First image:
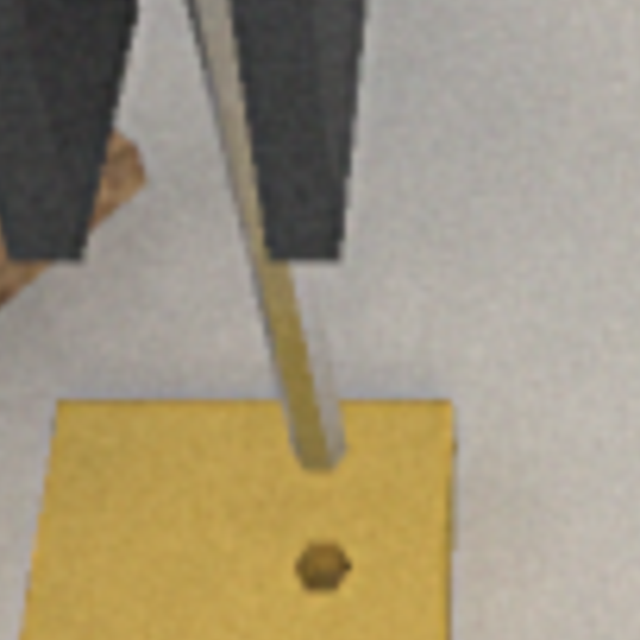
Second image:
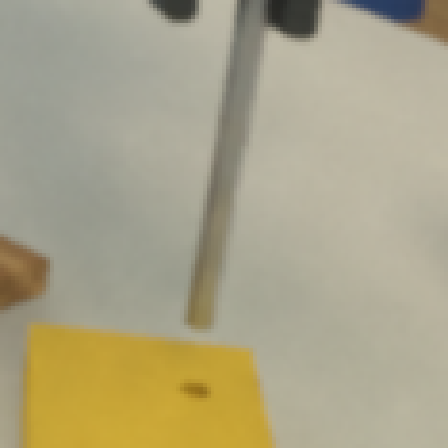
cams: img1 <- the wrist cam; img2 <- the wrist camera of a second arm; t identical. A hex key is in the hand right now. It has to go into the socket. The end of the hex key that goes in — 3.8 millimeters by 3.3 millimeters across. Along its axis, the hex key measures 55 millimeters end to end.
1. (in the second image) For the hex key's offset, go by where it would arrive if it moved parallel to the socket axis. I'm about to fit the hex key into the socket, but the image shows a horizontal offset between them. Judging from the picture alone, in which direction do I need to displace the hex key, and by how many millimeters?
Right, 1.0 mm.
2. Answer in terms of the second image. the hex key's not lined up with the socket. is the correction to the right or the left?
to the right
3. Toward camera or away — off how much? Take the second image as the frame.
5.7 mm away from the camera.
